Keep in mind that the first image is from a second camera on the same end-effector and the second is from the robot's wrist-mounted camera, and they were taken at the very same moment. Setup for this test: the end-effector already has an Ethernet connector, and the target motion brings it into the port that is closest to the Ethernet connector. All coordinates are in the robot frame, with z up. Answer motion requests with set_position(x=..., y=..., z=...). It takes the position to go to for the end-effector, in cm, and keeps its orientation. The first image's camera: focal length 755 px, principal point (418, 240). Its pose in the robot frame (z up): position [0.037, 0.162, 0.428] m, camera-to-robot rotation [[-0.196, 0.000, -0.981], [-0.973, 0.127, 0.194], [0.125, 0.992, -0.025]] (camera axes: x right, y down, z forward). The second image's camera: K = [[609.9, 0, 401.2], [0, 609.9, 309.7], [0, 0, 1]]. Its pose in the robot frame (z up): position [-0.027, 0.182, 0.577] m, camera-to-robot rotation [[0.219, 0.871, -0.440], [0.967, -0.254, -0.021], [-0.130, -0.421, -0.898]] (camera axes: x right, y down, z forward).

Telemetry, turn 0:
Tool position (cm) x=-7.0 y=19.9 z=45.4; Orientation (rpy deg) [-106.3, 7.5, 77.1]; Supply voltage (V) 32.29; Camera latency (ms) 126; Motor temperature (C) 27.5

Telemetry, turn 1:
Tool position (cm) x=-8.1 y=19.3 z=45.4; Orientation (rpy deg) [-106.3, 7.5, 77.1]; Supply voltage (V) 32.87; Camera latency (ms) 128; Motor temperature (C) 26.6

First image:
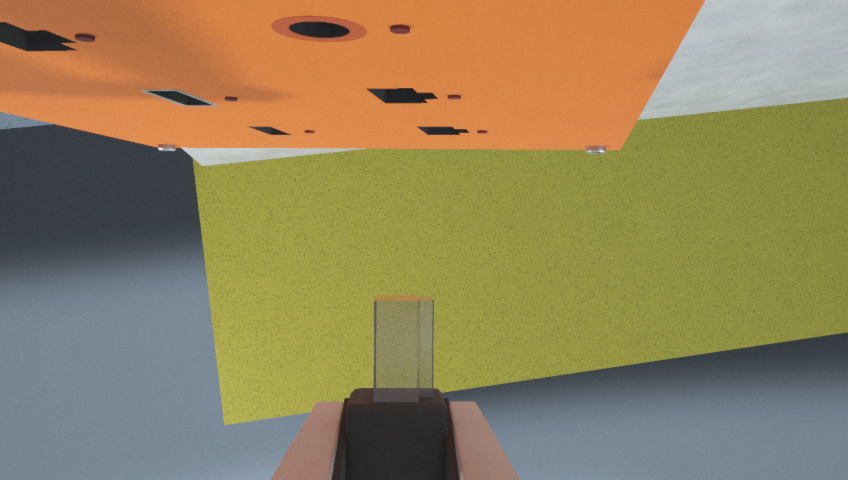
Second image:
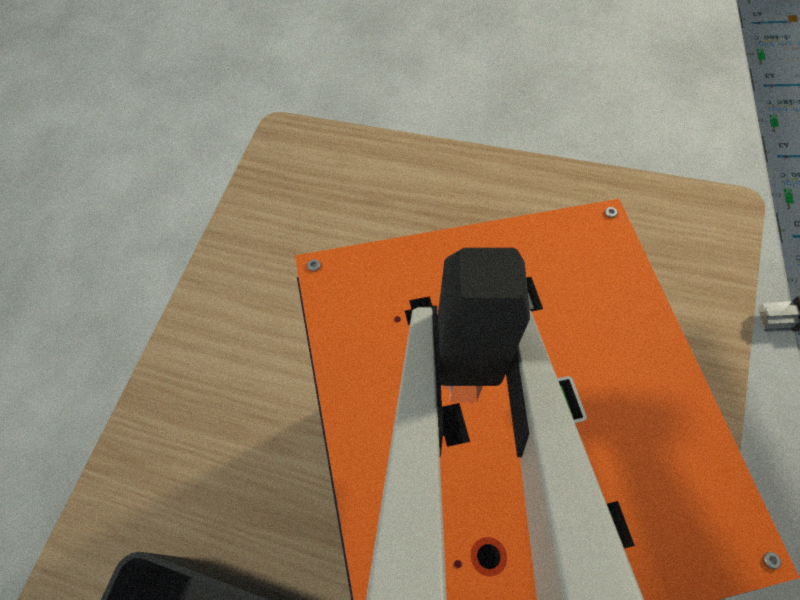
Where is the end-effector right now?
x=-8.1 y=19.3 z=45.4
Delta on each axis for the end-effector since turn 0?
x=-1.1 y=-0.6 z=0.0
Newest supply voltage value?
32.87 V
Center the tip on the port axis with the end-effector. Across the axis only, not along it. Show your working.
Now at x=-8.1 y=19.3 z=45.4
Move by x=0.2 y=0.0 z=0.0
x: -8.1 + 0.2 = -7.9
y: 19.3 + 0.0 = 19.3
z: 45.4 + 0.0 = 45.4
Answer: set_position(x=-7.9, y=19.3, z=45.4)
